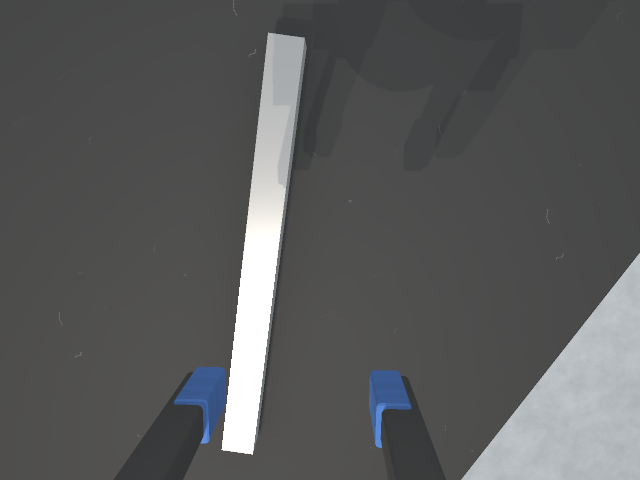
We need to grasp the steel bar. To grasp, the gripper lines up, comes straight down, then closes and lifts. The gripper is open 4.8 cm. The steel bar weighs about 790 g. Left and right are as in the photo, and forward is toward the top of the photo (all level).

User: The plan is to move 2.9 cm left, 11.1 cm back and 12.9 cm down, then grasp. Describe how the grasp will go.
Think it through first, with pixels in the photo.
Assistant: Open fingertips: (234, 443) and (305, 444)
Their height above the table: 0.9 cm
Way in: a finger hits the steel bar at (229, 443).
Answer: A finger hits the steel bar on the way in.

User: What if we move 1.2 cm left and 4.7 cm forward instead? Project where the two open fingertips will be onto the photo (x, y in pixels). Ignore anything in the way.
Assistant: (182, 248) and (332, 250)

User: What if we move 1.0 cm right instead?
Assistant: (256, 386) and (400, 389)

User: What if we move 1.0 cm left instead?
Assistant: (195, 385) and (338, 388)

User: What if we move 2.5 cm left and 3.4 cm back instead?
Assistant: (157, 475) and (294, 478)

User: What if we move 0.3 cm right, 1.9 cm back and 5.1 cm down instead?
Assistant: (260, 369) and (365, 371)

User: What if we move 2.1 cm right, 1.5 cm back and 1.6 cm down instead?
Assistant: (291, 403) and (419, 405)

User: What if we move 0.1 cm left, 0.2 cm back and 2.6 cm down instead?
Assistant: (238, 356) and (359, 358)
